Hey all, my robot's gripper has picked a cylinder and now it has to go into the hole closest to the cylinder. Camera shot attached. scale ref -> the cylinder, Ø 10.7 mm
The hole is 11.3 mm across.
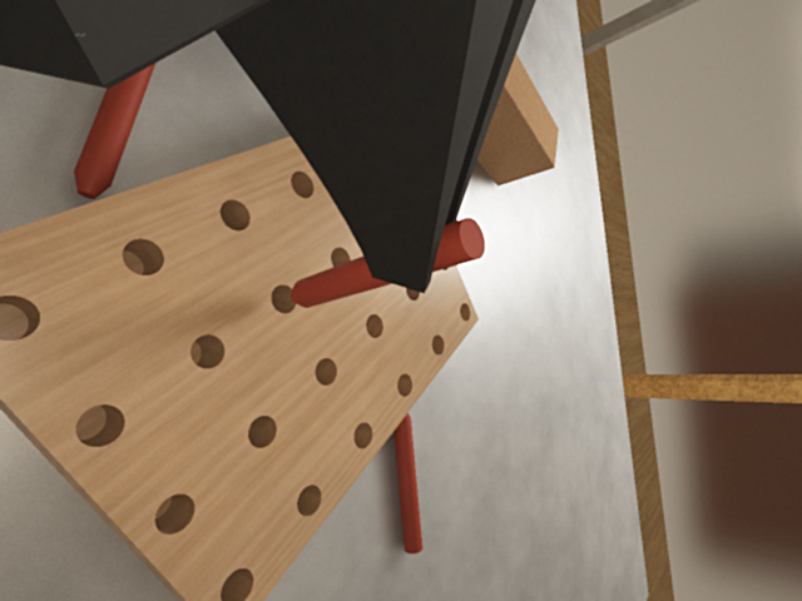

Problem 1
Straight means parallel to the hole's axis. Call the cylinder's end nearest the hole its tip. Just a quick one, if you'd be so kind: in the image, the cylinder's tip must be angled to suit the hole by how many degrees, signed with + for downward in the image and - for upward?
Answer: -3.6°

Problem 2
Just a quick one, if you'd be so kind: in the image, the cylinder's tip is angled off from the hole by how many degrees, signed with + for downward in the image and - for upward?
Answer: +3.6°

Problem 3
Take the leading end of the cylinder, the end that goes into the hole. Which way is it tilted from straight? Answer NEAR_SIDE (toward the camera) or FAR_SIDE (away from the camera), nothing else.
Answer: FAR_SIDE
